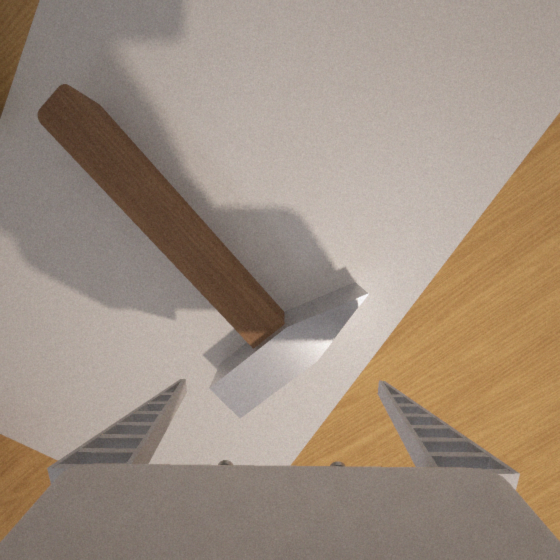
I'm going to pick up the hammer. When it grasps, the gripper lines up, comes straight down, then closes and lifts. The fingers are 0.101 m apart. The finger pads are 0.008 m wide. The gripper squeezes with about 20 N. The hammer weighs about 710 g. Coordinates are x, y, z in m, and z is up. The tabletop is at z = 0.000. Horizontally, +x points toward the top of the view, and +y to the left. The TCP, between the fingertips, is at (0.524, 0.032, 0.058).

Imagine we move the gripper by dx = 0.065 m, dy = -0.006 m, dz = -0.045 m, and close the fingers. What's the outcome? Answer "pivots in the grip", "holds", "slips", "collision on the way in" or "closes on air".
collision on the way in

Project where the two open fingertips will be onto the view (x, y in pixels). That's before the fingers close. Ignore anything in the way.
(212, 252) and (370, 253)

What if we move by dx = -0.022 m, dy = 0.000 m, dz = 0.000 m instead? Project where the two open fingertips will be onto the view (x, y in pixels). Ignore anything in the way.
(189, 420) and (375, 422)

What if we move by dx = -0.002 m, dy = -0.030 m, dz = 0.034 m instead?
(229, 441) and (481, 443)

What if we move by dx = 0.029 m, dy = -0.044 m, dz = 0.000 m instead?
(268, 335) and (470, 337)

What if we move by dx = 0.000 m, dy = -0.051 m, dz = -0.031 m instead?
(283, 356) and (441, 357)
